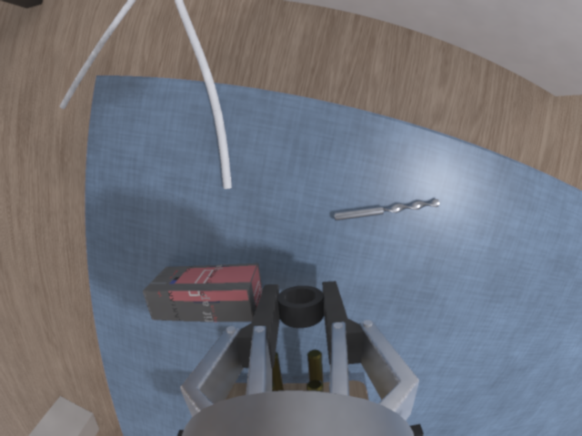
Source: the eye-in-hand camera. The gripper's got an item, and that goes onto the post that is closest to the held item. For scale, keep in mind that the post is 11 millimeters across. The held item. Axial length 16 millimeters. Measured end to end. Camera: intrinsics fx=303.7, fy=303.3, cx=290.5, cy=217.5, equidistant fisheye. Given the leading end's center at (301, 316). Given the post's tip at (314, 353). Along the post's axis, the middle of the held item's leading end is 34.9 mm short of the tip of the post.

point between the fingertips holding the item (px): (301, 296)
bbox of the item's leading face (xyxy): [279, 304, 323, 328]
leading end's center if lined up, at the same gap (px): (311, 314)
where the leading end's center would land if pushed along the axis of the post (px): (305, 354)
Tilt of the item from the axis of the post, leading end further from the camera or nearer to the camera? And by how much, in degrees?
nearer, 1°
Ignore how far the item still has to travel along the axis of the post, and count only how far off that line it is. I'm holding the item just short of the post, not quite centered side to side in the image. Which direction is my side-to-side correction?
Rightward.
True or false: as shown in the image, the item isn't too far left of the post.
False
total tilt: 1°
